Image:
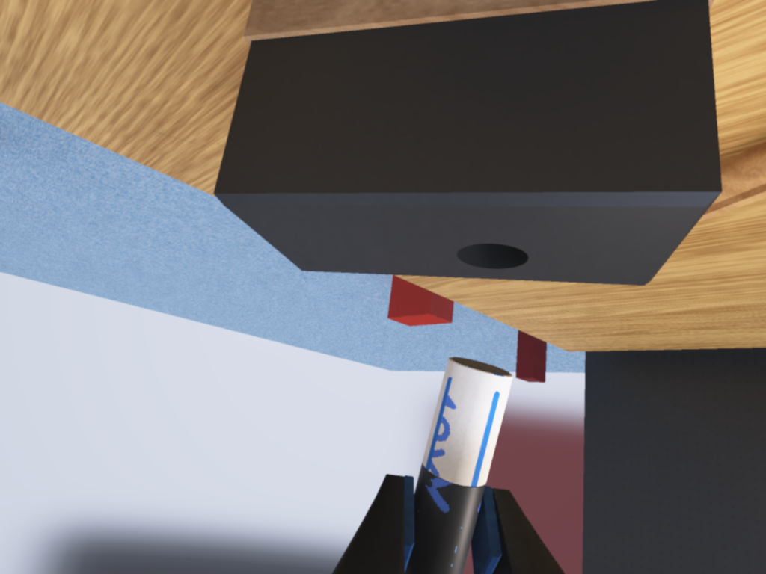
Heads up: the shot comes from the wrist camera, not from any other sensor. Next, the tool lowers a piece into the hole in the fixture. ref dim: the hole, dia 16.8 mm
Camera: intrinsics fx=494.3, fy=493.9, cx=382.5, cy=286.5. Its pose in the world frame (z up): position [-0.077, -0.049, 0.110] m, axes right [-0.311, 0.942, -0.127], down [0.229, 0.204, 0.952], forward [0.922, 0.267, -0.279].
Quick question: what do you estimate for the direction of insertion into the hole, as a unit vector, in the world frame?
[0.00, 0.00, -1.00]

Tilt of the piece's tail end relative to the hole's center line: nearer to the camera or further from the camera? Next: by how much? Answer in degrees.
16 degrees further

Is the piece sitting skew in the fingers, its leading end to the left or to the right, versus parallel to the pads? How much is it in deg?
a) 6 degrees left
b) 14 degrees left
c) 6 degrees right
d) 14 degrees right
c

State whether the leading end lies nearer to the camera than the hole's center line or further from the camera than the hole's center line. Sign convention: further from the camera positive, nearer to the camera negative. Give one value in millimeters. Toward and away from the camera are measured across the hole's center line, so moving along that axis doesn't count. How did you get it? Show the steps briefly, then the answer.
Leading end at (480,365), hole at (492,257)
Gap along the axis ≈ 26.7 mm
Pushed straight in, it lands at (488,251)
Its miss has a component of 5.3 px nearer to the camera
Scale that way ≈ 1.53 px/mm
Offset = 5.3 / 1.53 = 3.5 mm
Answer: -3.5

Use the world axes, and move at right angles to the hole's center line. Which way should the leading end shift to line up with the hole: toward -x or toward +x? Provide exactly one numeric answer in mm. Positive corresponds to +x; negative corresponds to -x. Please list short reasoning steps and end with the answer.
Move to the right ≈ 0.9 mm, along [-0.48, 0.88, 0.00]
Move further from the camera ≈ 3.5 mm, along [0.88, 0.48, 0.00]
x: 0.9 × -0.48 + 3.5 × 0.88 = 2.6 mm
Answer: 2.6

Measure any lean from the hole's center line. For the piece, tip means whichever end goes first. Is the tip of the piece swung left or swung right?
It's swung right.

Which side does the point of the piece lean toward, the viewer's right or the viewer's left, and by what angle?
The viewer's right, 10°

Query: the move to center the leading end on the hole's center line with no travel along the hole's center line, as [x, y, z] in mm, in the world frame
[2.6, 2.4, 0.0]

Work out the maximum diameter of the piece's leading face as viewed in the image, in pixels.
67

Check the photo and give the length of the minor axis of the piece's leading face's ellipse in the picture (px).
8

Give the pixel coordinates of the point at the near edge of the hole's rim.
(493,243)

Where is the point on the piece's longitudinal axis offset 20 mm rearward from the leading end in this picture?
(458,453)

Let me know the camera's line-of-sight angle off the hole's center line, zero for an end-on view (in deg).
69

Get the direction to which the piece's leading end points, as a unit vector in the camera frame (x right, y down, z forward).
[0.24, -0.97, -0.02]

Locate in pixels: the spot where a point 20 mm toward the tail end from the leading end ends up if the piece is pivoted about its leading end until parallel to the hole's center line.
(473,461)
